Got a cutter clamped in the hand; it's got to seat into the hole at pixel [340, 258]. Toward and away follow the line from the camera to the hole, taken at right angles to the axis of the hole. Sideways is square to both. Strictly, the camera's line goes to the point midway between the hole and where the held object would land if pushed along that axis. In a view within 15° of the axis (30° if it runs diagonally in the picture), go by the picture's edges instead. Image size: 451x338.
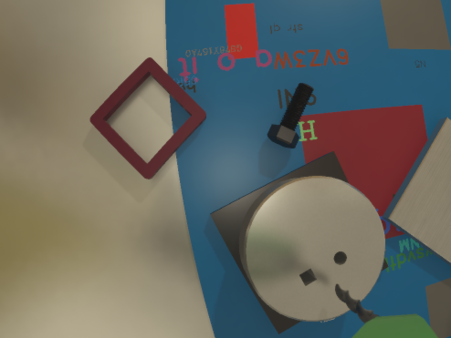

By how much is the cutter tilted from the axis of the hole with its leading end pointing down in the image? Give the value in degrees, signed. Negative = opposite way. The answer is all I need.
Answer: -2.8

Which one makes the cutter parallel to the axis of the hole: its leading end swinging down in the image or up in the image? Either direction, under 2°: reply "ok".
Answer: down

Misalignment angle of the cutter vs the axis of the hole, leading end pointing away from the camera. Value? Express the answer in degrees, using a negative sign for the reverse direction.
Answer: 2.1

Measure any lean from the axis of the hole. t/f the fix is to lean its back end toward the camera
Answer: false

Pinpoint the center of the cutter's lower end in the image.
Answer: (338, 289)

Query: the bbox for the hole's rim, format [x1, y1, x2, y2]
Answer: [333, 251, 346, 264]

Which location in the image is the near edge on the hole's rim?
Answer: (334, 254)

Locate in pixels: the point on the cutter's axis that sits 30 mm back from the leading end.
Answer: (364, 313)

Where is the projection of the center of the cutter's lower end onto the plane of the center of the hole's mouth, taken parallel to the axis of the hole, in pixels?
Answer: (331, 284)

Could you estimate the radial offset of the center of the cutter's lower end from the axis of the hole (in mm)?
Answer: 12 mm
